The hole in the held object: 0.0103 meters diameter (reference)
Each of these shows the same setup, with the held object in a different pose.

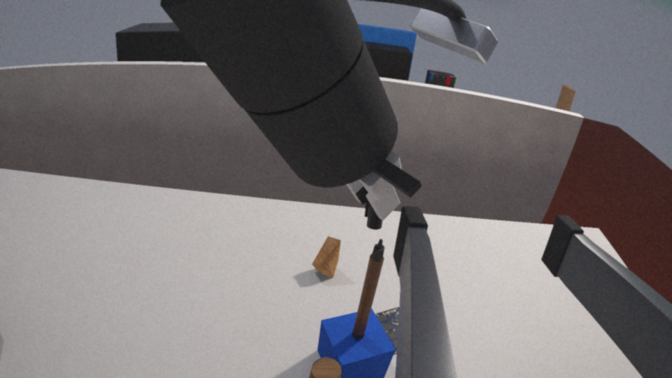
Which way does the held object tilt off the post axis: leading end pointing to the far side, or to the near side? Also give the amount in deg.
near side, 10°
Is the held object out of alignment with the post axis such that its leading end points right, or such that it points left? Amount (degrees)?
right, 4°
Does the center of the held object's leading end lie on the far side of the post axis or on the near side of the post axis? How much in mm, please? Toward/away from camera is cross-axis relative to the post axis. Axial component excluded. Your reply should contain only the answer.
far side, 4.9 mm

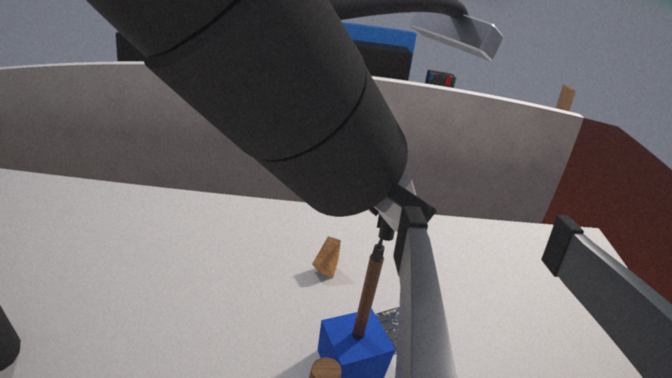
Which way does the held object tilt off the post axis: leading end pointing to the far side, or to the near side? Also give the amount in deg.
near side, 13°
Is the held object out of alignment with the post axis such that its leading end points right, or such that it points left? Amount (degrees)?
right, 2°
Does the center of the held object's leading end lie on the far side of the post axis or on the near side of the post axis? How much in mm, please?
near side, 1.7 mm

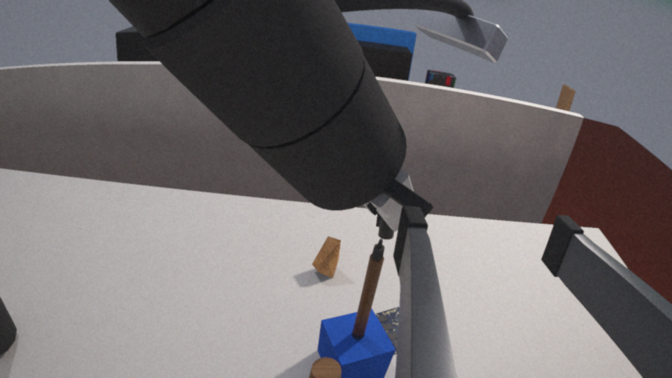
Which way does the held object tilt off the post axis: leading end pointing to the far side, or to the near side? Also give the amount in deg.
near side, 3°
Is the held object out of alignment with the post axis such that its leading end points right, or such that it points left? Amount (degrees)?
right, 5°
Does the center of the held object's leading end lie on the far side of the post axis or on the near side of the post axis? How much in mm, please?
near side, 0.8 mm

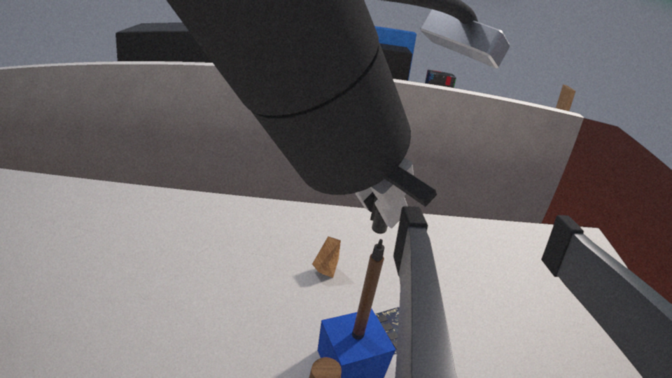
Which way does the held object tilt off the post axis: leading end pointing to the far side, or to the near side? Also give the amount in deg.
far side, 9°
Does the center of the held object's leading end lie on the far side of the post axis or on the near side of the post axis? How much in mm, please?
far side, 2.5 mm

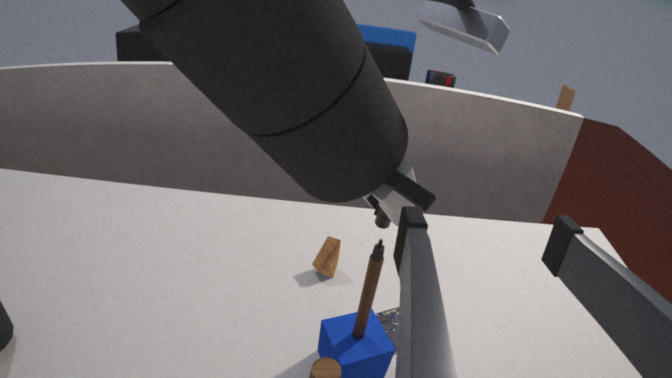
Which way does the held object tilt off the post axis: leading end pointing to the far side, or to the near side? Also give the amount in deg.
far side, 15°
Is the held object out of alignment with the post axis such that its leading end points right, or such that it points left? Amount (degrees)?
left, 5°
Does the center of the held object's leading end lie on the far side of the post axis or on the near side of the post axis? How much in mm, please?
far side, 4.8 mm

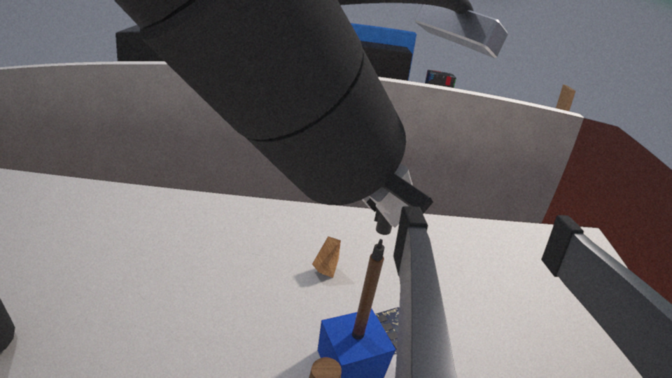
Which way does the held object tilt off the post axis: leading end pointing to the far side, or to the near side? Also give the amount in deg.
0°
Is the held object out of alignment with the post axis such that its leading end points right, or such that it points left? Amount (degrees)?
0°
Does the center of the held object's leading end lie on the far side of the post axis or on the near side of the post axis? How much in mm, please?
0.0 mm

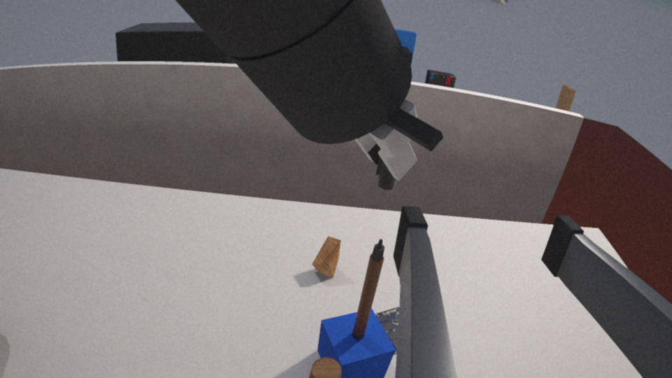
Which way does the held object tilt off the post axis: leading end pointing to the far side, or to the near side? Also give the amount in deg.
far side, 2°
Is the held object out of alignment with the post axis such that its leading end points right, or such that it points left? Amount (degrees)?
left, 1°
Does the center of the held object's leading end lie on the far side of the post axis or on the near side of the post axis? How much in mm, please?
near side, 1.3 mm

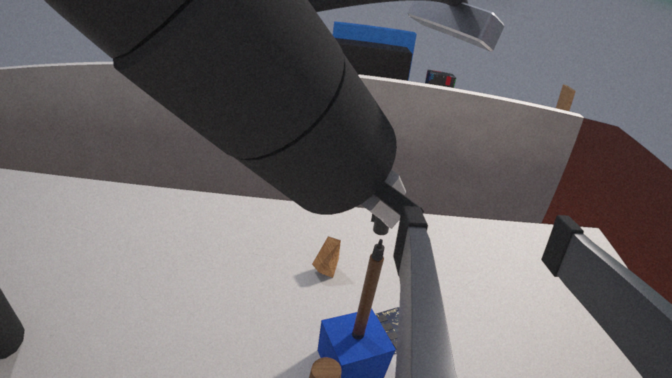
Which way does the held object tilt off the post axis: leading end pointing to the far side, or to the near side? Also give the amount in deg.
far side, 3°
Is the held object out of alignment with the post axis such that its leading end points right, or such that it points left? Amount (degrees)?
right, 2°
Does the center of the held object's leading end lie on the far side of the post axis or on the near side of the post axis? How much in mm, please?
near side, 2.0 mm
